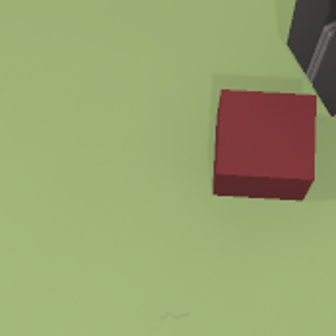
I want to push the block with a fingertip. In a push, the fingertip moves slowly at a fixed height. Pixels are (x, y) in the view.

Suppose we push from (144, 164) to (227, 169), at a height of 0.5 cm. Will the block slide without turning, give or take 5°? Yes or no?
No
